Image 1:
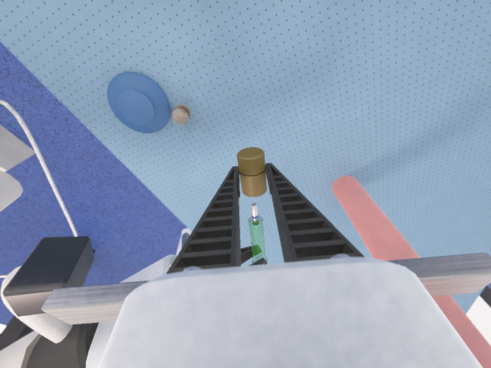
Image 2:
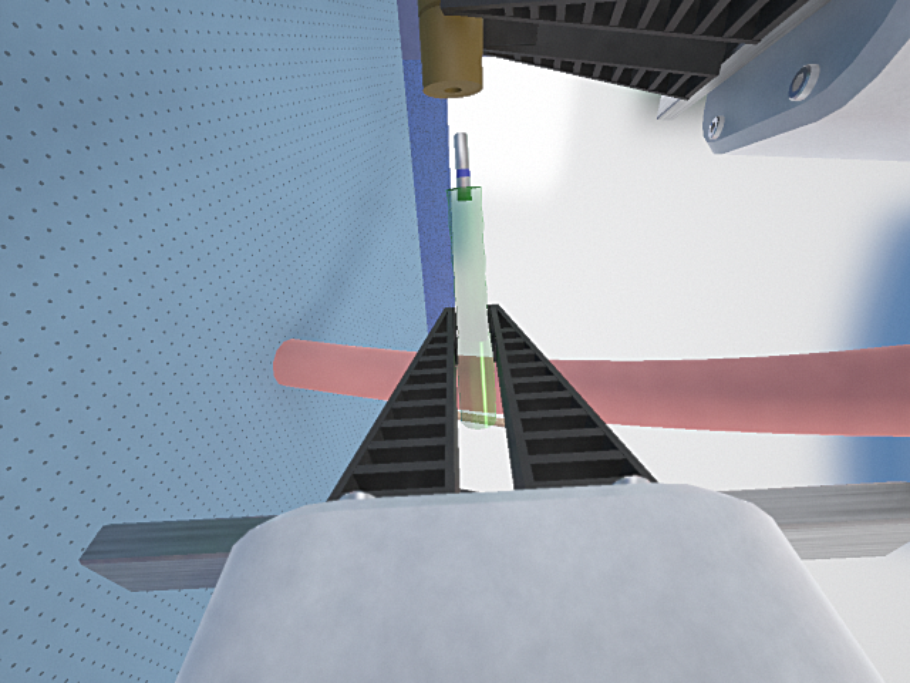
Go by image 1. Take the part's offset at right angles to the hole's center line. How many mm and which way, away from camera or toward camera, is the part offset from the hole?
2 mm toward the camera.
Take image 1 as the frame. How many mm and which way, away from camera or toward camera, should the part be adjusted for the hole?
2 mm away from the camera.
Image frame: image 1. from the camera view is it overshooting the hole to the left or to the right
to the left
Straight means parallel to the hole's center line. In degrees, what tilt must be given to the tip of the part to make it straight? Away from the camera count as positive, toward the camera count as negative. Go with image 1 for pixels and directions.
-2°
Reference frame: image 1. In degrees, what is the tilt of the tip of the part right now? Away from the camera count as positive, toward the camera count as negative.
+2°
